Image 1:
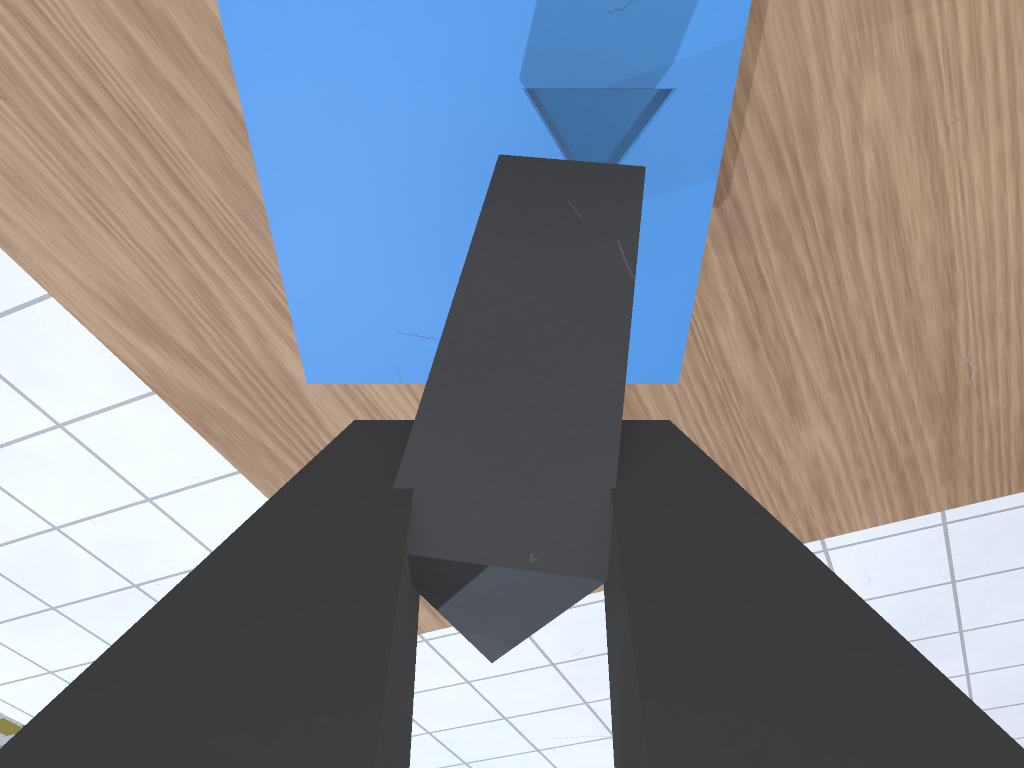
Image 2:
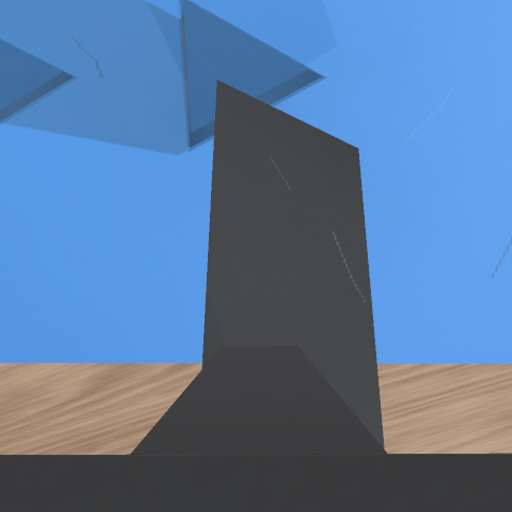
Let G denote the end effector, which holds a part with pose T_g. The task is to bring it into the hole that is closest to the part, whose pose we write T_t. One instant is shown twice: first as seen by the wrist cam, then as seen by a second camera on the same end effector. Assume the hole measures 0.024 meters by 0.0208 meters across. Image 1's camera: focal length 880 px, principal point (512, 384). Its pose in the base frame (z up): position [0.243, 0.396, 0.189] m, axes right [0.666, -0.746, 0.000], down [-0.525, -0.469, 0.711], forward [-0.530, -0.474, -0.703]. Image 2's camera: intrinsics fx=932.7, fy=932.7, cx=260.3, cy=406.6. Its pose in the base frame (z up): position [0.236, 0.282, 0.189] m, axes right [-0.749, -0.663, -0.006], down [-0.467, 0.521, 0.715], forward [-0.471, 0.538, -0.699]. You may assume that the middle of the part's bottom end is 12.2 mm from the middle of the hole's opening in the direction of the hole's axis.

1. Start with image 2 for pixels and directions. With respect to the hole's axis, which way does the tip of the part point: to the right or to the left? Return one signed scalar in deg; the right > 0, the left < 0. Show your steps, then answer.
Tip at (266, 148)
30 mm back along its center line: (266, 302)
If it were straight, that would be at (266, 275)
The difference has a component of 1.6 px to the right
At about 7.97 px/mm, that's 1.6 / 7.97 = 0.2 mm
Its back end leans asin(0.2 / 30) = 0° that way
Answer: 0
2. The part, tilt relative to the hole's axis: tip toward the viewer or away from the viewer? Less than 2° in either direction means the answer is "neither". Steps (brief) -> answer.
If it were straight, the part would be seen about 30° from end-on
It's seen about 39° from end-on
Its back end leans 39 - 30 = 9° away from the viewer, so its tip points toward the viewer
Answer: toward
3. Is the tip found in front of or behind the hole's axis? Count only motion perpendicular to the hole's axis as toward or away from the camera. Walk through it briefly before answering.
Image 2: tip at (266, 148), hole at (230, 77)
Image 1: tip at (569, 196), hole at (596, 128)
Let g be the gap along the axis, d the offset away from image 2's camera, and s the offset to the right in image 2
s ≈ 5.6 mm
In image 2 it looks 9.3 mm out along the axis: 0.44 g + 0.9 d - 0.04 s = 9.3
In image 1 it looks 9.8 mm out along the axis: 0.49 g - 0.2 d + 0.85 s = 9.8
Solving: g = 12.2 mm, d = 4.6 mm
Answer: behind
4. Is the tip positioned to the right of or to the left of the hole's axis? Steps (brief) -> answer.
Tip at (266, 148), hole at (230, 77)
Gap along the axis ≈ 12.2 mm
Pushed straight in, it lands at (266, 107)
Its miss has a component of 36.7 px to the right
Scale that way ≈ 6.53 px/mm
Offset = 36.7 / 6.53 = 5.6 mm
Answer: right
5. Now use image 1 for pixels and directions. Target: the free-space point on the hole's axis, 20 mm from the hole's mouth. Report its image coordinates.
(605, 195)
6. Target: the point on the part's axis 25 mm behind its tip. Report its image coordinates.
(550, 293)
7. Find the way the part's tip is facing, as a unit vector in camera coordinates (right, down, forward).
[0.16, -0.70, 0.69]
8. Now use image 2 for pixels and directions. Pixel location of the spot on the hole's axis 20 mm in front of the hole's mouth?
(226, 146)
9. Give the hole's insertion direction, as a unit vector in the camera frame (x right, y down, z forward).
[0.01, -0.71, 0.70]
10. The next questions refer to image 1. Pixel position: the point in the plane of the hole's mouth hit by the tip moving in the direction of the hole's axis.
(566, 157)
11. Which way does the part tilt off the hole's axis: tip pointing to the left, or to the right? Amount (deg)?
9° right
